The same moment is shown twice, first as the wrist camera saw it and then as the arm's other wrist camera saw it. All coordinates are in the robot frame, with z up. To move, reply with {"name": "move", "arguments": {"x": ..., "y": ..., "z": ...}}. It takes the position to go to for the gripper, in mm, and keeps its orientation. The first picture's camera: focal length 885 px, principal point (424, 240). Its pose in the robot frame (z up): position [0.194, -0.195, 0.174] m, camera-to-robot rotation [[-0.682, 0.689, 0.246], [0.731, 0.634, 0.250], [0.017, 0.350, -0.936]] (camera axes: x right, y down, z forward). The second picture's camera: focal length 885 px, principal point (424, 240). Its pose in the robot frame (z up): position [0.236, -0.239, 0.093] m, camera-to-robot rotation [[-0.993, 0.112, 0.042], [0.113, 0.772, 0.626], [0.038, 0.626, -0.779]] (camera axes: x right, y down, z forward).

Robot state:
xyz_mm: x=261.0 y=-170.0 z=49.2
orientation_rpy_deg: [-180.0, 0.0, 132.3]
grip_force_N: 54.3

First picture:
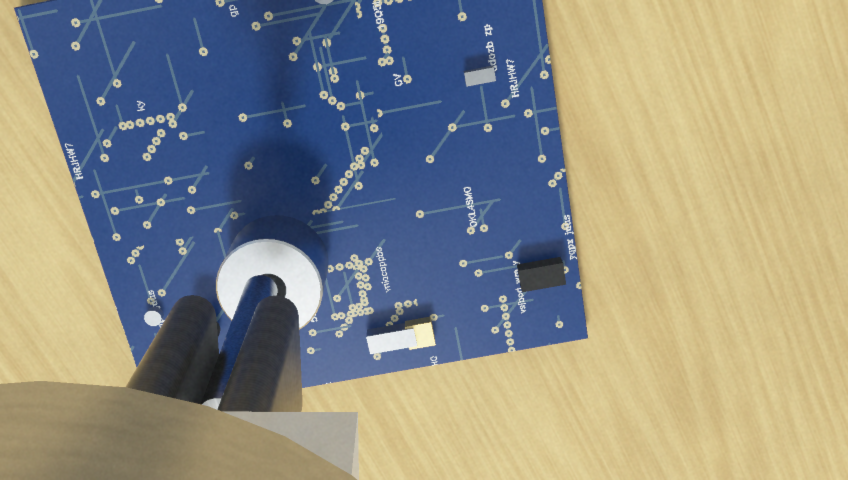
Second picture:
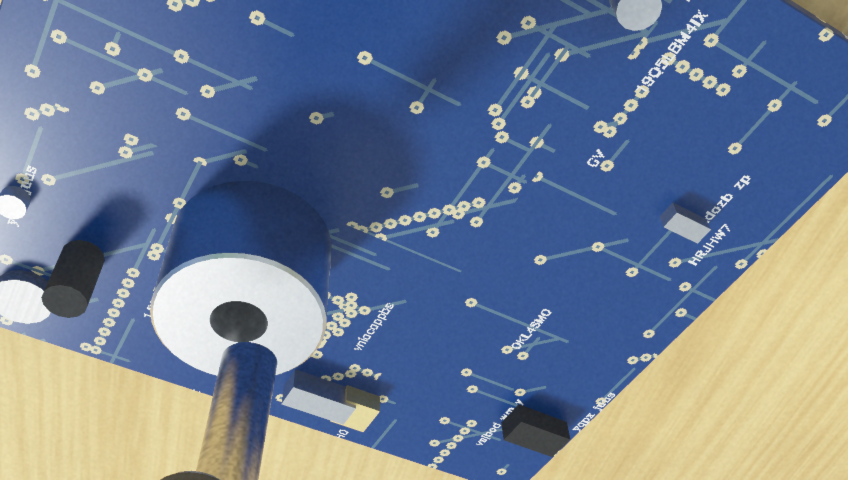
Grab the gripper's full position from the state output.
x=261.0 y=-170.0 z=49.2
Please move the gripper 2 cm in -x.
{"name": "move", "arguments": {"x": 241.0, "y": -170.0, "z": 49.2}}
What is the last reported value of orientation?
[-180.0, 0.0, 132.3]
